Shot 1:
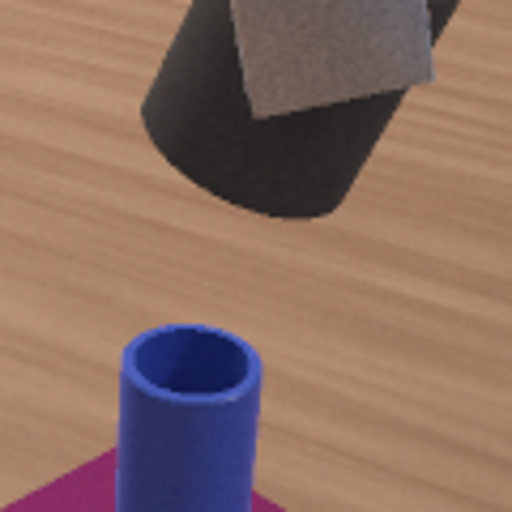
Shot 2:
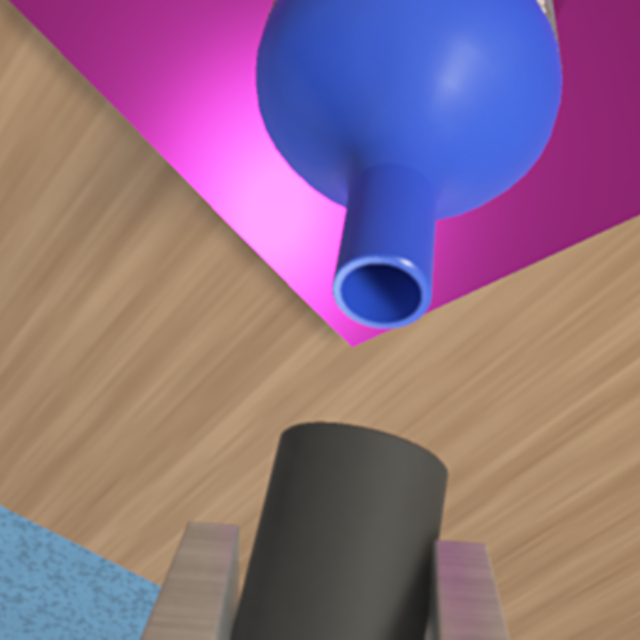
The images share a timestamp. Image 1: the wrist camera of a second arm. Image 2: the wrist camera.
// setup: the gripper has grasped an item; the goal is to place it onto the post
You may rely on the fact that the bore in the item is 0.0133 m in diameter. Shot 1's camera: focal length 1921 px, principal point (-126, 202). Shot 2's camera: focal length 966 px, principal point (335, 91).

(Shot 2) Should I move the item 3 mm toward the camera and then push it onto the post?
No. Swing the item's tail end 4° right and 20° toward the camera, pivoting on its leading end. Then make that move, and push it straight on.
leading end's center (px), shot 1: (242, 150)
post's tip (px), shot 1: (191, 361)
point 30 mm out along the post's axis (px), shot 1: (212, 51)
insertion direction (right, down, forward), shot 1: [0.03, 0.86, 0.50]
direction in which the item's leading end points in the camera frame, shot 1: [-0.32, 0.77, 0.56]
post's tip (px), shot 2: (381, 293)
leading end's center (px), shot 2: (363, 454)
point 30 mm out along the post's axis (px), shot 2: (354, 513)
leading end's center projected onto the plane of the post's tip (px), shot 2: (380, 311)
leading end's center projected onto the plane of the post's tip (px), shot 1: (225, 360)

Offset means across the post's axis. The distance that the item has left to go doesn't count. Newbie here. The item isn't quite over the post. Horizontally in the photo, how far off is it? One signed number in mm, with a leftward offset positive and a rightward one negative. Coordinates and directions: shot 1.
-3 mm

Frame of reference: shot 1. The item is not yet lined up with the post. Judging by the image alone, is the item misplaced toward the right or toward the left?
Toward the right
